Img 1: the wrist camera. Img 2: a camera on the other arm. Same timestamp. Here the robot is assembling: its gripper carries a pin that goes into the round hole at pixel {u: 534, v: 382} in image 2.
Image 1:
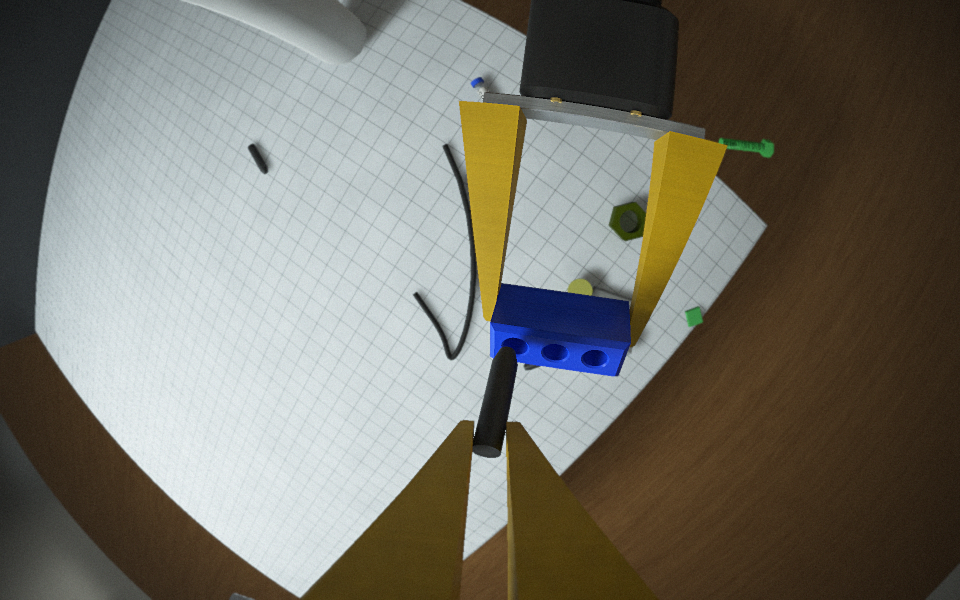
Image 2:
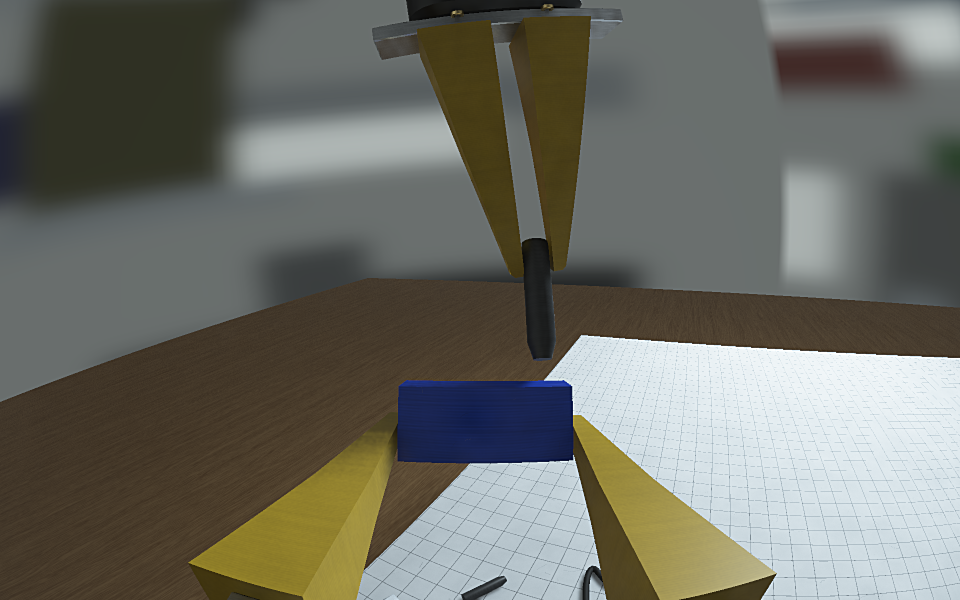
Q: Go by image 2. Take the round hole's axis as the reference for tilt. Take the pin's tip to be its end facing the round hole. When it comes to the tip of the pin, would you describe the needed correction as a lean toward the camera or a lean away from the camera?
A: Away
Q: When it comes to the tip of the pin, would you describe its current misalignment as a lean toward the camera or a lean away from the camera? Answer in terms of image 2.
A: Toward
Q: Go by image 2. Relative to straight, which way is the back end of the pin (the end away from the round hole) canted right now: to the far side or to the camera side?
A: Far side
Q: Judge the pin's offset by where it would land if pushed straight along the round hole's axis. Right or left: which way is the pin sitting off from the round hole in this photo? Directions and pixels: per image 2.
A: right
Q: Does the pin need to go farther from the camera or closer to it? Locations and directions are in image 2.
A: Farther from the camera, by 6 mm.
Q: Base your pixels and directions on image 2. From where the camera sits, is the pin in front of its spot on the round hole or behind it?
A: in front
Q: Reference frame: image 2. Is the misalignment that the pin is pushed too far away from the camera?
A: No
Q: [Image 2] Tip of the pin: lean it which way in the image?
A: Left
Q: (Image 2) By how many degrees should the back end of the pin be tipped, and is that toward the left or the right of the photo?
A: 2°, toward the right.
